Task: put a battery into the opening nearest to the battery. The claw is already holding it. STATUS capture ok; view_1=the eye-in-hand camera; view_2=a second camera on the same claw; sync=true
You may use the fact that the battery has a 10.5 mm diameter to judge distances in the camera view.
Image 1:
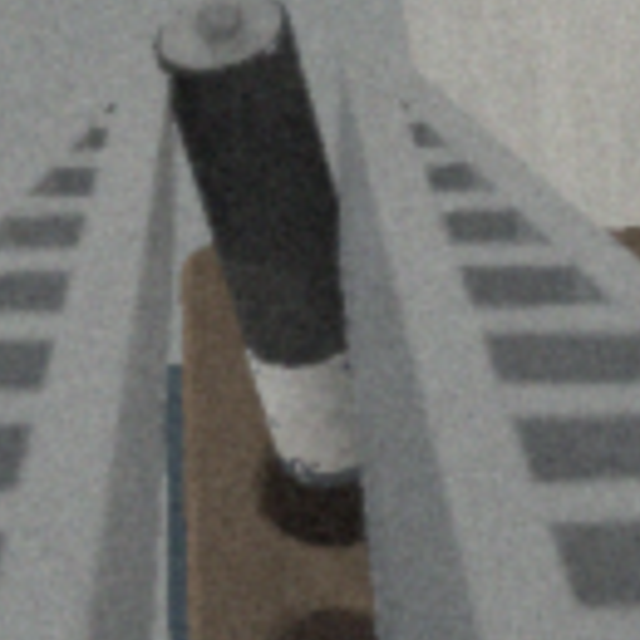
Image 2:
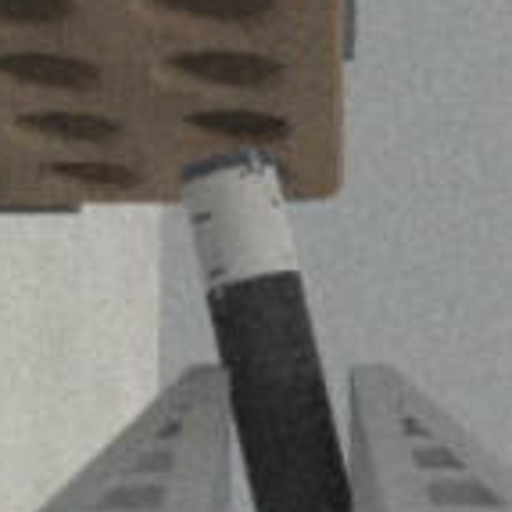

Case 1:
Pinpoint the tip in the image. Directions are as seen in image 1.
(340, 442)
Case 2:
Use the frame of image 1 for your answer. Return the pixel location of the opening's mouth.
(331, 484)
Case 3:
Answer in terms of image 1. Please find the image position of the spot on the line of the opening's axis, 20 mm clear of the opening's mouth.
(335, 316)
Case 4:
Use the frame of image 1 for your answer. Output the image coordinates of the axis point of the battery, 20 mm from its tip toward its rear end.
(289, 266)
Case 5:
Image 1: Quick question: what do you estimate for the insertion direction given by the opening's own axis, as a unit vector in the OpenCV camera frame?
[-0.02, 0.81, 0.59]
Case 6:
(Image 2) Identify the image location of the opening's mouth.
(230, 129)
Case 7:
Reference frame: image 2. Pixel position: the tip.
(224, 162)
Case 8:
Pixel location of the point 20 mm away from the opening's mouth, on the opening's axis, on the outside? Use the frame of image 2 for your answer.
(230, 310)
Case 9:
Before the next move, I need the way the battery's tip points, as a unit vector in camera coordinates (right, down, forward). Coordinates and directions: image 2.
[-0.23, -0.96, 0.16]
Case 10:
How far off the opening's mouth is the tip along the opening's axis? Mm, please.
3.1 mm
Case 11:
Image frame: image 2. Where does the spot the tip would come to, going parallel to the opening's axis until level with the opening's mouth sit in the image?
(224, 134)
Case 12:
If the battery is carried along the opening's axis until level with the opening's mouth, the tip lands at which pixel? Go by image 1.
(339, 467)
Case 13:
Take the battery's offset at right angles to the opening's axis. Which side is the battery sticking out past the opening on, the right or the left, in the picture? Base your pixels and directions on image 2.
left
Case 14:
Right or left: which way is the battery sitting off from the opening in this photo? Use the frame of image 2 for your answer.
left
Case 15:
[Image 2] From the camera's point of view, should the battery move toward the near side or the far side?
Toward the near side.
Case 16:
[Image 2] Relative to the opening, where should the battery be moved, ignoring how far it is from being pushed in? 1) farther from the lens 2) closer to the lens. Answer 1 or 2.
2
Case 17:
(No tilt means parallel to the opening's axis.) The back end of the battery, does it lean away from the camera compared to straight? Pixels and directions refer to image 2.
Yes
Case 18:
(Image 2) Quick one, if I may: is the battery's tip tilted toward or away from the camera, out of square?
Toward
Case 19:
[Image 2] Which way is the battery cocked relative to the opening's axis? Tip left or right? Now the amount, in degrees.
Left, 13°
